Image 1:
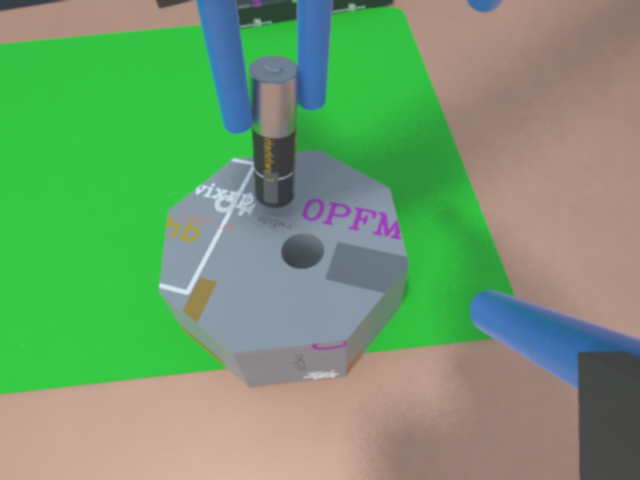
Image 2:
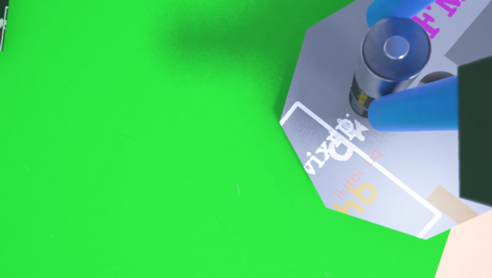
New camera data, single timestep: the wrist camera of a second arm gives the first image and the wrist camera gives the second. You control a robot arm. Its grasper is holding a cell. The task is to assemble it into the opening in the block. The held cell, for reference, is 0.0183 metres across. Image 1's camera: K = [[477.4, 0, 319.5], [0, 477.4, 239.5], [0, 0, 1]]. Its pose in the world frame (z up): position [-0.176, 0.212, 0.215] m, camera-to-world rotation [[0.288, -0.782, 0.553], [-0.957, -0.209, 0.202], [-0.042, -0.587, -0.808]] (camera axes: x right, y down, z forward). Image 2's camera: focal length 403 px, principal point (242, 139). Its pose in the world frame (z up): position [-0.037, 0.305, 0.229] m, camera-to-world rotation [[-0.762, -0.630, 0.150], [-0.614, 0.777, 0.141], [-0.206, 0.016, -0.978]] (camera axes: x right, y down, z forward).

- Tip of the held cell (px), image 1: (274, 194)
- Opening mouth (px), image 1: (302, 250)
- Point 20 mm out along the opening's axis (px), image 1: (299, 223)
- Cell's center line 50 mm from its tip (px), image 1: (274, 103)
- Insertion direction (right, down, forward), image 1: [0.04, 0.59, 0.81]
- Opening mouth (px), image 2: (439, 93)
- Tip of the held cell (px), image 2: (370, 97)
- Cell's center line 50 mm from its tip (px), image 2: (387, 64)
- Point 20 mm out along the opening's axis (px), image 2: (453, 88)
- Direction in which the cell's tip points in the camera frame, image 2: [0.21, 0.10, 0.97]
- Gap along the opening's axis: 8.7 mm
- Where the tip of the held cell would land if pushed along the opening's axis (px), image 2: (368, 99)
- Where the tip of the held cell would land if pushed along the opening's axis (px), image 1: (277, 206)
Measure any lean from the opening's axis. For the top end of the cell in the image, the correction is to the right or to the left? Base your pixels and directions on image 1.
left
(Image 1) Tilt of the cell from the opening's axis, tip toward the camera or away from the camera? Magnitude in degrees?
Toward, 2°
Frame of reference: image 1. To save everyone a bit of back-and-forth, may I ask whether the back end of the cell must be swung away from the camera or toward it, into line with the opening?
Toward
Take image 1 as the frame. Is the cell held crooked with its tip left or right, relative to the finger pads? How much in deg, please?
Left, 7°
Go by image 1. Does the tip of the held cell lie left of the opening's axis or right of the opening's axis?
Left
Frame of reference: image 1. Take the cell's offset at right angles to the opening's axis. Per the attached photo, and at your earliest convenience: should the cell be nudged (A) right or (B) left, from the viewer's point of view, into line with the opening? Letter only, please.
A
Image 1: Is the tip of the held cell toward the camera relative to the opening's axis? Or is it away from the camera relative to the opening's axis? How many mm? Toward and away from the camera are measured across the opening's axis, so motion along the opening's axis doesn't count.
Away, 28.2 mm
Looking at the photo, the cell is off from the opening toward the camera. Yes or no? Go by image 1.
No
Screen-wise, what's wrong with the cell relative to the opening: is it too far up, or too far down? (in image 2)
It's too far down on the screen.
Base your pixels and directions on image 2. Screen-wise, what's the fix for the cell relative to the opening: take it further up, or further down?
Take it further up on the screen.
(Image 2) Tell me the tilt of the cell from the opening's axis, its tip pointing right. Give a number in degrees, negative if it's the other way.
0
